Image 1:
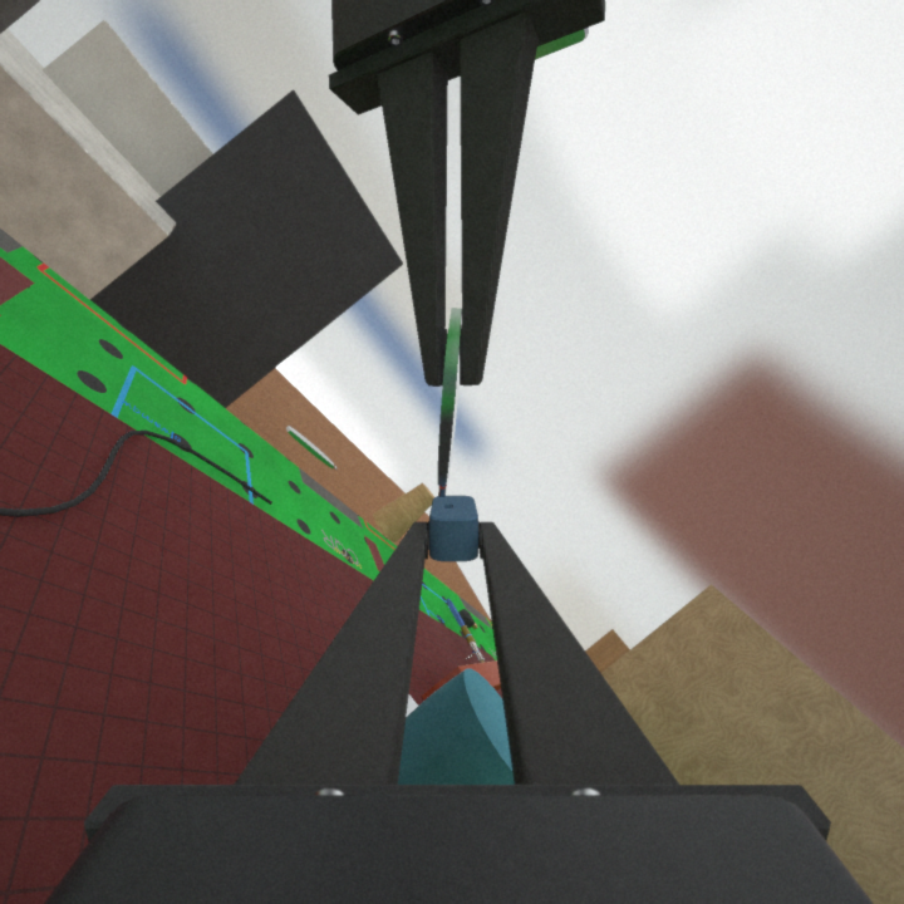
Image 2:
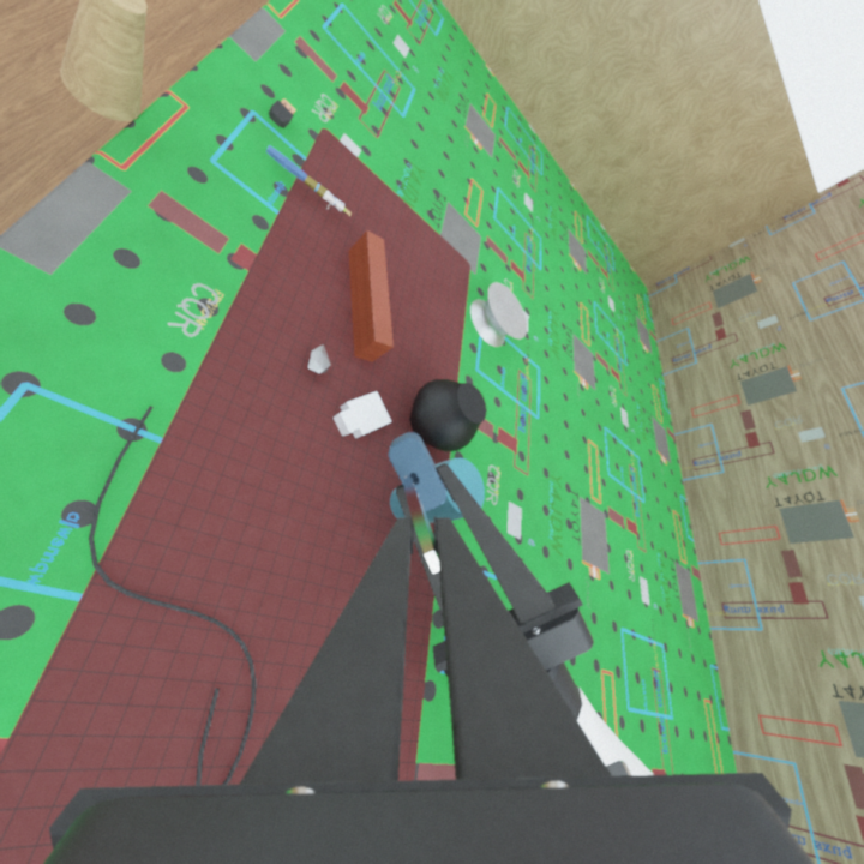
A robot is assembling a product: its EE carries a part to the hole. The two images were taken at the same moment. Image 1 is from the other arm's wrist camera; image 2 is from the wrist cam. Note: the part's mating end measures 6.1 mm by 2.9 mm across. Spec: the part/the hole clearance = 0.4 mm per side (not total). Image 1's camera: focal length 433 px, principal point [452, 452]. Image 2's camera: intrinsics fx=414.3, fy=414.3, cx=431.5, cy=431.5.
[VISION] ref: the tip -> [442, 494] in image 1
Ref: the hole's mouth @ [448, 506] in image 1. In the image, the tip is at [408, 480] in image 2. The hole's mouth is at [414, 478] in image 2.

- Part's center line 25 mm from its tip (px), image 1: [446, 435]
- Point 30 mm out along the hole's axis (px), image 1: [448, 432]
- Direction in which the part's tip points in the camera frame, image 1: [-0.08, 0.96, 0.28]
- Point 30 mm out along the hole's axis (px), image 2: [413, 498]
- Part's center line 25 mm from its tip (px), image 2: [415, 501]
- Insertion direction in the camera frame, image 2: [-0.03, -0.19, 0.98]
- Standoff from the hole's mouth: 4.4 mm
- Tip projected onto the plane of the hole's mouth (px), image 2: [408, 477]
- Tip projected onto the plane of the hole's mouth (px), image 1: [442, 505]
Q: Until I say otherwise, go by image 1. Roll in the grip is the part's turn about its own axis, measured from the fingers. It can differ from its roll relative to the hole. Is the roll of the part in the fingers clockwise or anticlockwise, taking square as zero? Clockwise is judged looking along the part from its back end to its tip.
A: Anticlockwise
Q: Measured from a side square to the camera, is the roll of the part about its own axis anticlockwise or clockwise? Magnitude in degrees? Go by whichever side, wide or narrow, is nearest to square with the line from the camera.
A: Unclear from this view: probably between 37.0 degrees clockwise and 3.0 degrees anticlockwise. I'd look again from closer, or from another side.
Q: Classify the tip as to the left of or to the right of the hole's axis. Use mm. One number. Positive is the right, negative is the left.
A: -2.4
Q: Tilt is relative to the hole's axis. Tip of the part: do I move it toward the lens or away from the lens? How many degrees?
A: Toward the lens, 9.6°
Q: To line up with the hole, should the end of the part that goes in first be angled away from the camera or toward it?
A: toward
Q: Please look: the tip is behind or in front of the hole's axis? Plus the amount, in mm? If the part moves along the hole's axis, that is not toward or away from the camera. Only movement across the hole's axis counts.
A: Behind, 2.1 mm
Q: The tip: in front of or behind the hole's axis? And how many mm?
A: Behind, 2.1 mm
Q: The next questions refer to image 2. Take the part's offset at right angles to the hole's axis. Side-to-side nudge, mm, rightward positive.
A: 3.2 mm
